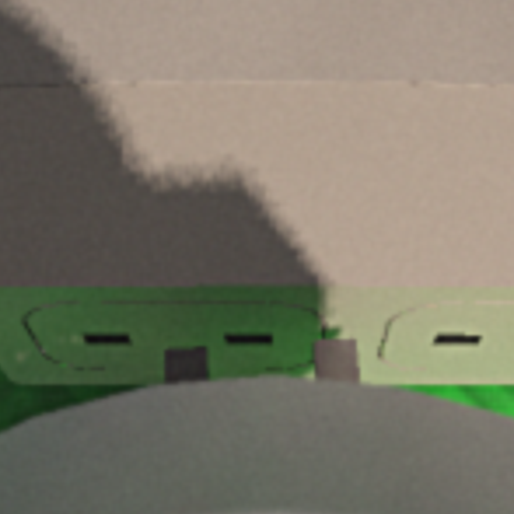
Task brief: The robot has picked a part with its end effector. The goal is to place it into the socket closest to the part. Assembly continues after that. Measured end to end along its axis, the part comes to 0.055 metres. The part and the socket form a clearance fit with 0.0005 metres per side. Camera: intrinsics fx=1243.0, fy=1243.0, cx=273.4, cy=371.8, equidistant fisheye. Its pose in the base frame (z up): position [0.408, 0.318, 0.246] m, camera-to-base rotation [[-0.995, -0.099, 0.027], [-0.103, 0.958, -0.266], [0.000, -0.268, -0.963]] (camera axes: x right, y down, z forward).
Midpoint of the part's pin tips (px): (260, 348)
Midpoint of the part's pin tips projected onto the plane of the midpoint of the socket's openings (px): (260, 325)
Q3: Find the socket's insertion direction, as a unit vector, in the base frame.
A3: [0.10, -0.99, 0.00]
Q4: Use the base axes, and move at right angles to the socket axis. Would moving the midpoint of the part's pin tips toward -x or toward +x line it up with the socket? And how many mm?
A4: 13 mm +x
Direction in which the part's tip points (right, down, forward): [-0.06, -0.88, 0.48]
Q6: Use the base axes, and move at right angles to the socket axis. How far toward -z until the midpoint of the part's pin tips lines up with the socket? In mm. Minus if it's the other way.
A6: 7
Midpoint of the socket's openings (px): (177, 339)
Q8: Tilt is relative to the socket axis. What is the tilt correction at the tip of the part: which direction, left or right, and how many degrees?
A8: Right, 3°
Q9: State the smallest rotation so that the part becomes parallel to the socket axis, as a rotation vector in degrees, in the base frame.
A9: [-13, -1, -4]
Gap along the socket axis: 4 mm
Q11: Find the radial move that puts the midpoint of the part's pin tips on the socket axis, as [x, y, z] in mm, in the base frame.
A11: [12.9, 1.3, -7.0]
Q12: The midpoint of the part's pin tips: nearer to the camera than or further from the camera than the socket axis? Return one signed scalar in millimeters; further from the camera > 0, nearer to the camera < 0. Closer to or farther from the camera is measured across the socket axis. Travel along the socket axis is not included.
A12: -8
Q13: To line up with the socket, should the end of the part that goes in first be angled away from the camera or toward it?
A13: toward
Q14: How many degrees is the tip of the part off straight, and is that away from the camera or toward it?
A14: 13°, away from the camera
